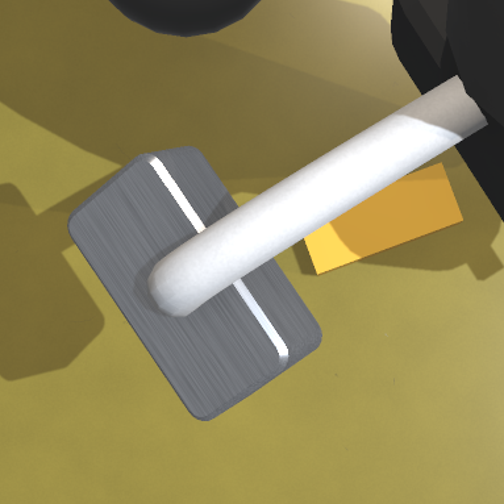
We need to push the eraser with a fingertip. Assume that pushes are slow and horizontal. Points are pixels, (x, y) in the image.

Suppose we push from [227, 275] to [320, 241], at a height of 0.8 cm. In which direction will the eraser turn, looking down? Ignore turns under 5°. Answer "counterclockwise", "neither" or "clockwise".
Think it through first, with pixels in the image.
In the image, it goes mostly right.
The center of mass is at [379, 219].
The push's line passes through the center of mass.
Pushing right, through the center of mass, slides it with almost no turn.
Answer: neither
